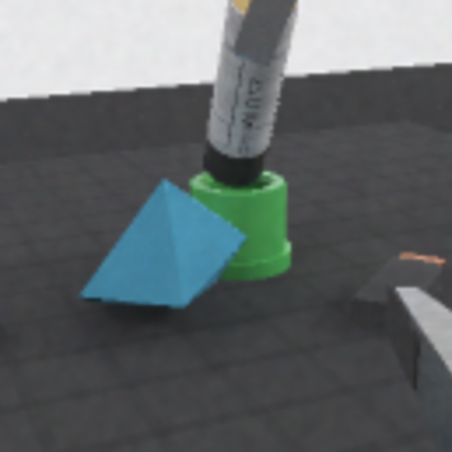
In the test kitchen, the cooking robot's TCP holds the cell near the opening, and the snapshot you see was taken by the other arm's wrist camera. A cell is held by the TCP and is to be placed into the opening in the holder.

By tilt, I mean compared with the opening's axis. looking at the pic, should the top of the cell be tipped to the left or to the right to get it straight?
left

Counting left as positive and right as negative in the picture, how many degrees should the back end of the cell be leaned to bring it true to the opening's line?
8°

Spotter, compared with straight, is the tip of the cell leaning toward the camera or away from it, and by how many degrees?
Away from the camera, 32°

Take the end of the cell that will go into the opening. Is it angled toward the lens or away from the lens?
Away from the lens

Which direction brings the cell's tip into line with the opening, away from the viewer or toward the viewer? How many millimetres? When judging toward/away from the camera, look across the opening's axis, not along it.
Can't tell exactly from this view: probably between 4.0 mm toward and 16.0 mm away. I'd look again from closer, or from another side.

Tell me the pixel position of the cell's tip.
x=233, y=165

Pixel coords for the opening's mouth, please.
x=237, y=180

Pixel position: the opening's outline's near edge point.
x=237, y=189

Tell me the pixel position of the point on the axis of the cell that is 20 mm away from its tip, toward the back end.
x=240, y=123

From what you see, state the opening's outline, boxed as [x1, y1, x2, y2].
[204, 172, 269, 189]

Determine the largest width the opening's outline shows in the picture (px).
65

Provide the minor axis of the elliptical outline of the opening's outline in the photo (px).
17

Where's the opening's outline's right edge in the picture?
x=269, y=180

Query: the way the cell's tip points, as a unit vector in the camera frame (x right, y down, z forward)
[-0.09, 0.76, 0.65]

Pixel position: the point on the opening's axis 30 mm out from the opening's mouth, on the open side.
x=235, y=95

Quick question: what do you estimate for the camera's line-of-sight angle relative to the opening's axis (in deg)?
75

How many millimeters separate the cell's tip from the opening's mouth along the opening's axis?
5.5 mm

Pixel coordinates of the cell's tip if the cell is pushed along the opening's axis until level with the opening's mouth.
x=233, y=180
